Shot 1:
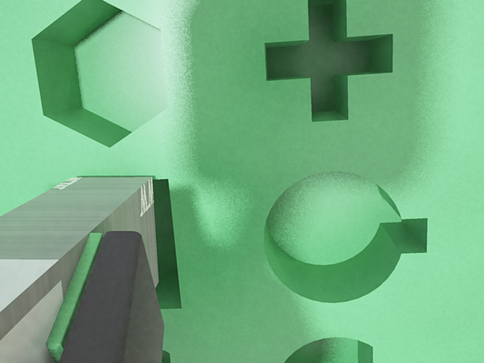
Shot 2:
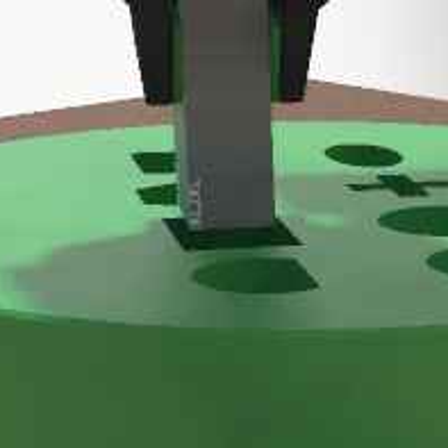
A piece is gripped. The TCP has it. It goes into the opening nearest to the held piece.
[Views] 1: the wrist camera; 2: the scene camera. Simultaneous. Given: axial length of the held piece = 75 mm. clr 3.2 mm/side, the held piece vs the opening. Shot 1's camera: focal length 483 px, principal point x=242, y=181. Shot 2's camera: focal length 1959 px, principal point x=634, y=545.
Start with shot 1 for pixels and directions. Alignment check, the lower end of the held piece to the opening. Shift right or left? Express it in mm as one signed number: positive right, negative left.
0.4
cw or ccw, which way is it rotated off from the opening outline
cw
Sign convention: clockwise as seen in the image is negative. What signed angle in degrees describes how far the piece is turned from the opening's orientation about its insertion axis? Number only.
-2.7
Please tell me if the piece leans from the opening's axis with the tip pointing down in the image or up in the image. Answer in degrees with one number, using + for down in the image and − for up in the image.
0.0
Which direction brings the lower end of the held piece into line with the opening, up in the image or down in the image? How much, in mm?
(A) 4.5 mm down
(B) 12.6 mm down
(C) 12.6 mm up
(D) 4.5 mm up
A
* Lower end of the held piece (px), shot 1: x=116, y=230
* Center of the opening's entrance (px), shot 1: x=122, y=247
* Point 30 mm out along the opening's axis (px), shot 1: x=61, y=319
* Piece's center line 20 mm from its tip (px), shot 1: x=77, y=270
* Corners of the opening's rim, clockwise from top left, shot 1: x=60, y=184, x=168, y=178, x=181, y=308, x=80, y=311
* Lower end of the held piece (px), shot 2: x=225, y=215
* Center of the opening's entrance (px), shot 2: x=230, y=231
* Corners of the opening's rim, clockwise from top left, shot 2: x=161, y=218, x=273, y=213, x=303, y=244, x=184, y=251
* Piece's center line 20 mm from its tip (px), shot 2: x=221, y=113
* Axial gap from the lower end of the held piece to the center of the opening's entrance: 2.1 mm
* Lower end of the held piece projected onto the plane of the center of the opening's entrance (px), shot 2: x=226, y=226
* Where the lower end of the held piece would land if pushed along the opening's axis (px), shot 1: x=119, y=227
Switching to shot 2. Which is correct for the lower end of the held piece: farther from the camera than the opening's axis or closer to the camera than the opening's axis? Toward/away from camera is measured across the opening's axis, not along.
Farther
